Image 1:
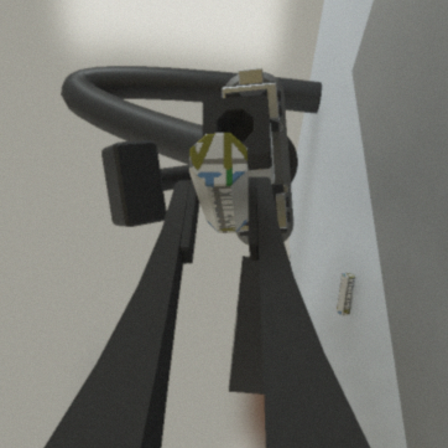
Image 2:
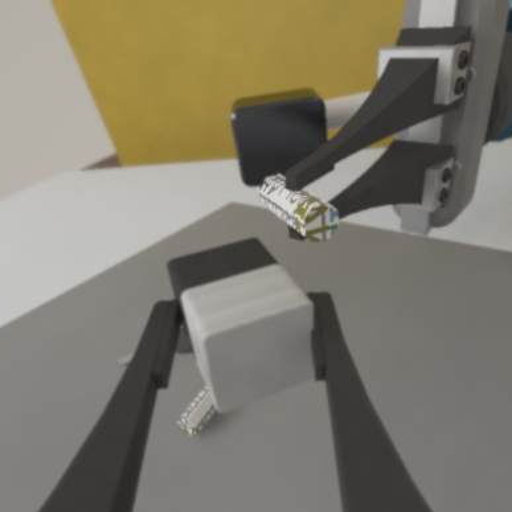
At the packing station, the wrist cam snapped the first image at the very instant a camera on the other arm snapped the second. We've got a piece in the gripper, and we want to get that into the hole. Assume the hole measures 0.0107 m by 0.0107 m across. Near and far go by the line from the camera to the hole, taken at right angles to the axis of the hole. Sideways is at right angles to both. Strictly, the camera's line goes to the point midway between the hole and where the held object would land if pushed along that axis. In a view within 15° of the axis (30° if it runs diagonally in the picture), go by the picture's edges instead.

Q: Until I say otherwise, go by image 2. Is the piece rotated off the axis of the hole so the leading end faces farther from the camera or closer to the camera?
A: closer
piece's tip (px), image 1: (227, 213)
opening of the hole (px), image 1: (235, 125)
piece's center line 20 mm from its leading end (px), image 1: (222, 181)
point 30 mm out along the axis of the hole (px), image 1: (215, 57)
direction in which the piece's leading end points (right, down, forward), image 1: [-0.03, 0.33, 0.94]
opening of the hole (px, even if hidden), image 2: (220, 287)
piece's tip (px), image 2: (321, 223)
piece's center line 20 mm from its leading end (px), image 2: (288, 201)
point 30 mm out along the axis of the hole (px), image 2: (183, 225)
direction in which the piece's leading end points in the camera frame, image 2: [0.40, 0.48, -0.78]
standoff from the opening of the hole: 12 mm
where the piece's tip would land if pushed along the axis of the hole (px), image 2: (347, 246)
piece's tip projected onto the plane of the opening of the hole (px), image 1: (235, 227)
